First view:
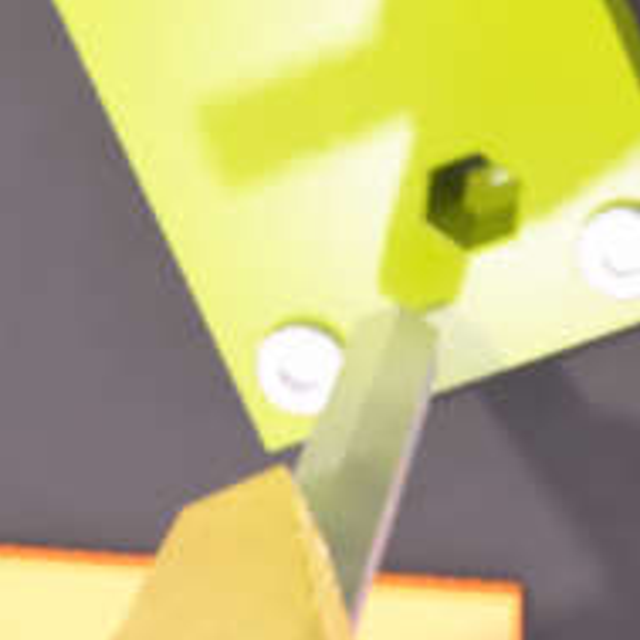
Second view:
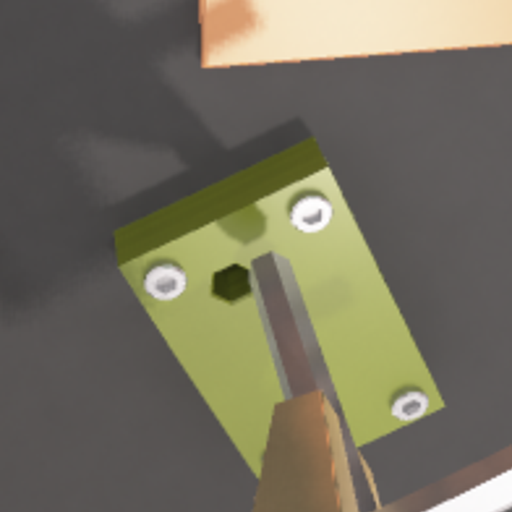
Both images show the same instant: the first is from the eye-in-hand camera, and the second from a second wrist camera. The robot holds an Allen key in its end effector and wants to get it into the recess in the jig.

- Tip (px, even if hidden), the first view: (397, 345)
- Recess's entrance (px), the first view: (471, 204)
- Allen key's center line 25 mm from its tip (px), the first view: (339, 507)
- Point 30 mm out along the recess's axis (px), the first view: (416, 372)
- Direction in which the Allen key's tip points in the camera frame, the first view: [0.16, -0.25, 0.95]
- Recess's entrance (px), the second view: (233, 284)
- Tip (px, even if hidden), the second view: (268, 268)
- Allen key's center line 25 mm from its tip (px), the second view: (302, 370)
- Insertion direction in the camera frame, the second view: [-0.15, -0.37, 0.92]
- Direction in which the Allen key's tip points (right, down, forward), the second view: [-0.15, -0.37, 0.92]
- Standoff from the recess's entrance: 7.6 mm
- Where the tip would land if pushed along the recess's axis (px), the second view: (259, 241)
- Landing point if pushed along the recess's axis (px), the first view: (411, 304)

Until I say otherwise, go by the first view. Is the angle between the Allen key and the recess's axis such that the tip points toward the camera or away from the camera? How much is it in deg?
0 deg

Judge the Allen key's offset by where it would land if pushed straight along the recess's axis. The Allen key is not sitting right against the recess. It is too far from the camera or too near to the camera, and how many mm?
Too far from the camera, by 8.7 mm.

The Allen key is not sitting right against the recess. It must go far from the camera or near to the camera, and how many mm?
Near to the camera, by 8.7 mm.

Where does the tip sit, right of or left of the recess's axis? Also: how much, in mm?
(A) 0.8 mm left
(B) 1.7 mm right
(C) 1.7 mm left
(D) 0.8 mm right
C
